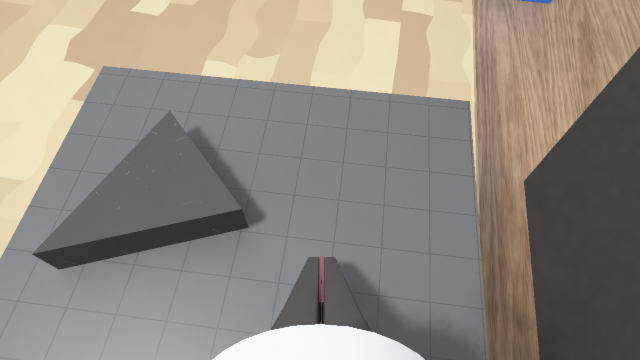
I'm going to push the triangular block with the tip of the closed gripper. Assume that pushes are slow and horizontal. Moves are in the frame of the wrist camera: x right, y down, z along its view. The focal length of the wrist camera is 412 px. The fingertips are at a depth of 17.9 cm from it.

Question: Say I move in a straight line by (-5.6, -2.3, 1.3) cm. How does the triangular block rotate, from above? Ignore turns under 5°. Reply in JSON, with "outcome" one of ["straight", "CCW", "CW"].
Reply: {"outcome": "CCW"}

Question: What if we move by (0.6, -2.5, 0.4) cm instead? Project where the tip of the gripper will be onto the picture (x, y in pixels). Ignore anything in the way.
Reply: (336, 209)

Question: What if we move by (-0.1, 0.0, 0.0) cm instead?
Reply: (319, 268)

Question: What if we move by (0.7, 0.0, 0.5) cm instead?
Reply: (337, 266)

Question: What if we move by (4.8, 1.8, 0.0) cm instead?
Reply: (433, 311)
